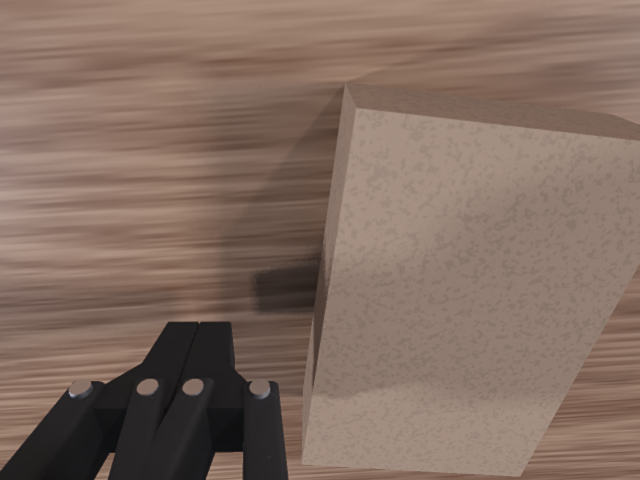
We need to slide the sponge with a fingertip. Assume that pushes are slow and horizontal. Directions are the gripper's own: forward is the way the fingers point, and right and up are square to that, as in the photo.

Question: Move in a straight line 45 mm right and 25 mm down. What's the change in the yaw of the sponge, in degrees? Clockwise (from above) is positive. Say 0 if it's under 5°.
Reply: -23

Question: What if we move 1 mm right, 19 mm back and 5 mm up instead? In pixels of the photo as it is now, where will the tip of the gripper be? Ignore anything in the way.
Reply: (188, 379)

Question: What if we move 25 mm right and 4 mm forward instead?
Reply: (289, 333)

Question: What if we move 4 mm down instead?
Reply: (203, 352)

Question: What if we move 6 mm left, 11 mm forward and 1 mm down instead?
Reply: (190, 321)

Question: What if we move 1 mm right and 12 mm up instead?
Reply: (200, 309)
